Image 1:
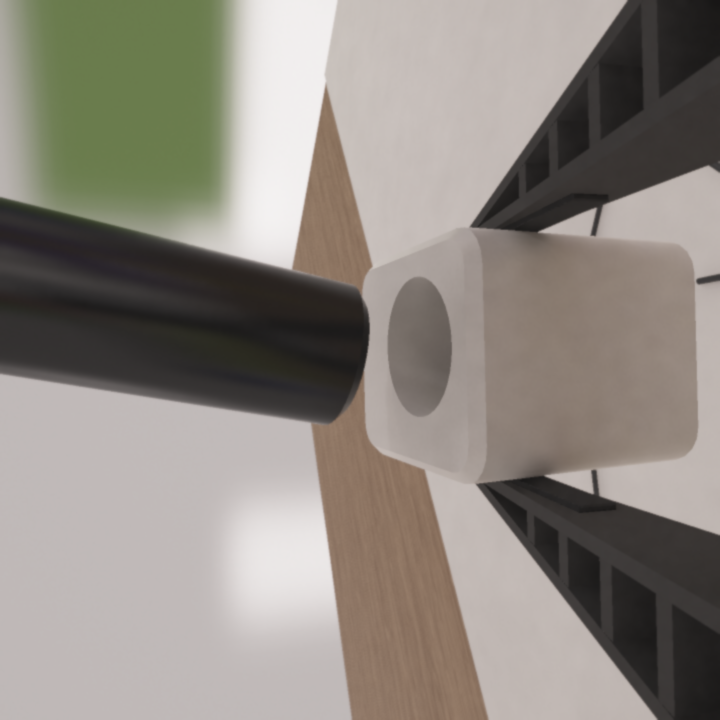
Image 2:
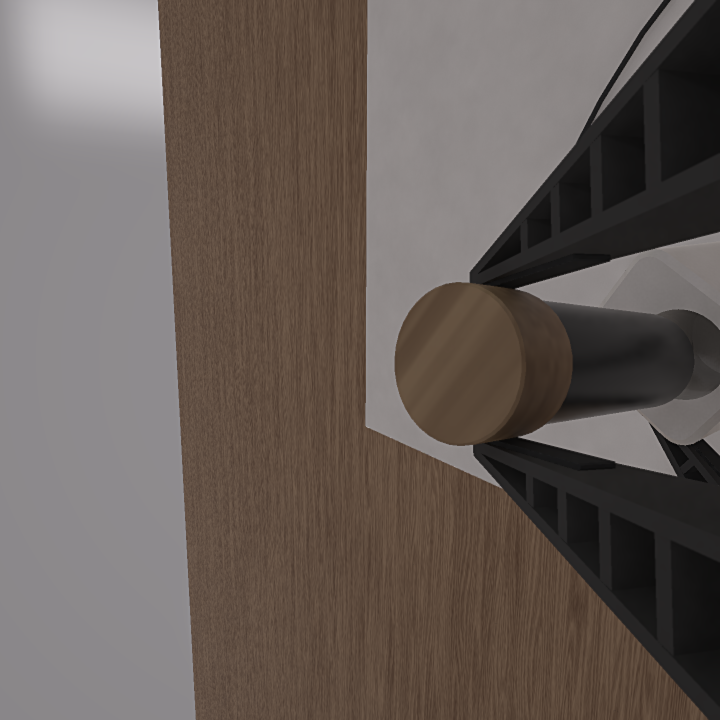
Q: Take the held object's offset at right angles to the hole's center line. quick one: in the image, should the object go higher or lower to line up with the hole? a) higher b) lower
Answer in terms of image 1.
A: a
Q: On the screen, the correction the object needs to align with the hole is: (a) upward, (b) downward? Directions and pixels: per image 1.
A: (a) upward
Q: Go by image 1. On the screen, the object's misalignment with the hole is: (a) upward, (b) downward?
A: (b) downward
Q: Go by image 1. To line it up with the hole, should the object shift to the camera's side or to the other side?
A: the camera's side
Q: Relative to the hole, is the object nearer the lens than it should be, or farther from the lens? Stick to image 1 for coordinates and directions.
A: Farther
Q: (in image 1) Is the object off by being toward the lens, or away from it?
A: Away from the lens, 2.5 mm.
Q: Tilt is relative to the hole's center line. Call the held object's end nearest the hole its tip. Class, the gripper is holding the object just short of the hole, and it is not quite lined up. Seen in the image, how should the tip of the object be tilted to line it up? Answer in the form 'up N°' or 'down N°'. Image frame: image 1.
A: up 12°
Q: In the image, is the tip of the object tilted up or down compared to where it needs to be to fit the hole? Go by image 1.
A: down
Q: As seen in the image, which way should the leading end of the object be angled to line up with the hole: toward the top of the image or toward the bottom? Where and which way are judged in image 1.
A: top
